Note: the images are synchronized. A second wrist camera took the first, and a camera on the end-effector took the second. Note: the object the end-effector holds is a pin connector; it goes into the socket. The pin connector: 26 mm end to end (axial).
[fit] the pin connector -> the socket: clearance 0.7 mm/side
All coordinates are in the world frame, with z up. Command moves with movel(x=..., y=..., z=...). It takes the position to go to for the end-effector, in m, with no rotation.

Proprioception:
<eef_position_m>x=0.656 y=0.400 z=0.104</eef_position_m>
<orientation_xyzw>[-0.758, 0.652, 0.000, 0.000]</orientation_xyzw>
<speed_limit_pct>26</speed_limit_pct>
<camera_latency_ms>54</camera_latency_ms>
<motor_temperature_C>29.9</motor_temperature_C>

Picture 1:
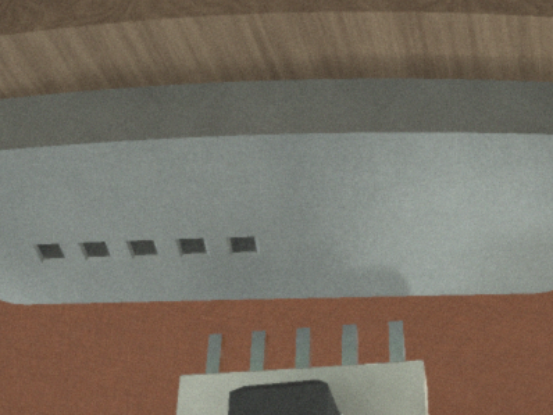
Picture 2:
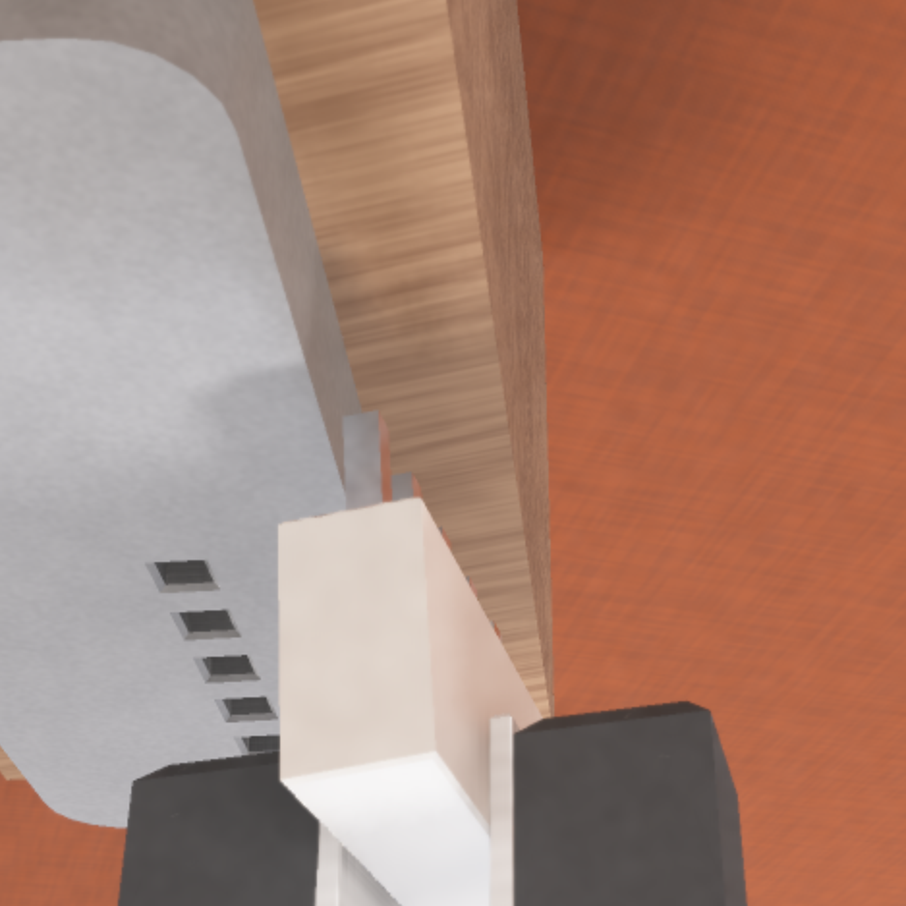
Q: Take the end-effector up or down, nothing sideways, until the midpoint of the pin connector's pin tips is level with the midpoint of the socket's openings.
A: movel(x=0.656, y=0.400, z=0.101)
